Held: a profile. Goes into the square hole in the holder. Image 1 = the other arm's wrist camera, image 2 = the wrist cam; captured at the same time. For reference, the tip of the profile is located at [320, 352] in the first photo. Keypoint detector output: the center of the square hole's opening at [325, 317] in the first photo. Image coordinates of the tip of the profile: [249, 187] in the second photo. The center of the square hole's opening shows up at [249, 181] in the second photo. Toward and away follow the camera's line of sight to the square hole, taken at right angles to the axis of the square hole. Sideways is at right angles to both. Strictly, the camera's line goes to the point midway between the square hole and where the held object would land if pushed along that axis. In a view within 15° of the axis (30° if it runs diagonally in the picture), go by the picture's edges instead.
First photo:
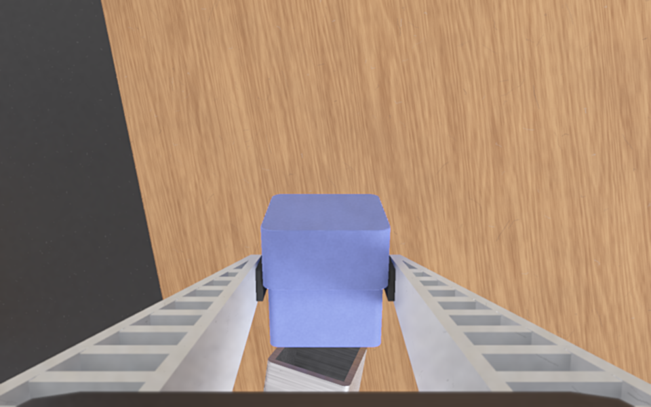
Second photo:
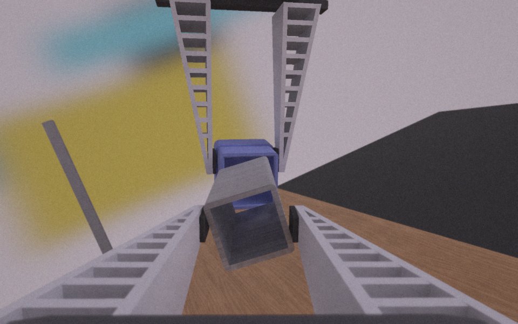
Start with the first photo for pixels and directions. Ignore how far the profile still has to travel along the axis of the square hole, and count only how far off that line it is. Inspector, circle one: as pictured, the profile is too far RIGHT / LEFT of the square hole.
Left
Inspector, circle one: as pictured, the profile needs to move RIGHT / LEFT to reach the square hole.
Right
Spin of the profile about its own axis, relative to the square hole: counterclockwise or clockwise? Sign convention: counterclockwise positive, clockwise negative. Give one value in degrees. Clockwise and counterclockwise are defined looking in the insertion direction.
18
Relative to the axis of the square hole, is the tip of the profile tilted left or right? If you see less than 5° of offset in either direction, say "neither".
Right
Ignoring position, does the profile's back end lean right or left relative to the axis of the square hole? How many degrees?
9° left
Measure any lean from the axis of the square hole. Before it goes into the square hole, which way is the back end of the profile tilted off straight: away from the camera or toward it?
The back end is tilted 3° toward the camera.
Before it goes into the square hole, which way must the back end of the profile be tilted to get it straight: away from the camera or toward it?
The back end must be tilted 3° away from the camera.
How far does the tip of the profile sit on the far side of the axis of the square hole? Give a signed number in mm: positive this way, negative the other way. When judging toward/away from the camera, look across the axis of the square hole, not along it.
-0.8
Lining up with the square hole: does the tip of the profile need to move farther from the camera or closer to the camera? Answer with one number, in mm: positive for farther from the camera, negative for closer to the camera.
0.8
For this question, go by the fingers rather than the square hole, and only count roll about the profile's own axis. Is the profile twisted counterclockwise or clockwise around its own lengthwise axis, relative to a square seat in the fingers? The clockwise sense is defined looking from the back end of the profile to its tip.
Counterclockwise
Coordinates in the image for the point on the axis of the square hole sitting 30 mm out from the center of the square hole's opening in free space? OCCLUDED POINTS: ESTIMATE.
[325, 387]
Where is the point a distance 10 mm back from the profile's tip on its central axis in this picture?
[316, 376]
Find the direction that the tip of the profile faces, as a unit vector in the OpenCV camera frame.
[0.15, -0.96, -0.24]
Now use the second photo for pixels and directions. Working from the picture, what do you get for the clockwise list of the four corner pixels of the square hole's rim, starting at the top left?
[224, 158], [274, 156], [273, 203], [224, 206]
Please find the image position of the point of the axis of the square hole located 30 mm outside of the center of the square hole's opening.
[257, 197]
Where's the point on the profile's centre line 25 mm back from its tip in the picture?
[249, 198]
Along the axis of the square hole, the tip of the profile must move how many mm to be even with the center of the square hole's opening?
14.1 mm
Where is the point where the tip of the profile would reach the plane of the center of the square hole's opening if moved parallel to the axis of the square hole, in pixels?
[246, 180]
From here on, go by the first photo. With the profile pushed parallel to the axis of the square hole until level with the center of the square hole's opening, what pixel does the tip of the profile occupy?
[320, 318]
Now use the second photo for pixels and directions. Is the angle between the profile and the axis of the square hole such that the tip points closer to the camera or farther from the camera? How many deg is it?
7° farther
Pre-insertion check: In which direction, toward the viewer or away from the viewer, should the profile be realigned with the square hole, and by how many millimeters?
Away from the viewer, 1.6 mm
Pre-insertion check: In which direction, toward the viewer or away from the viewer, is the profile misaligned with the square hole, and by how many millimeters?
Toward the viewer, 1.6 mm
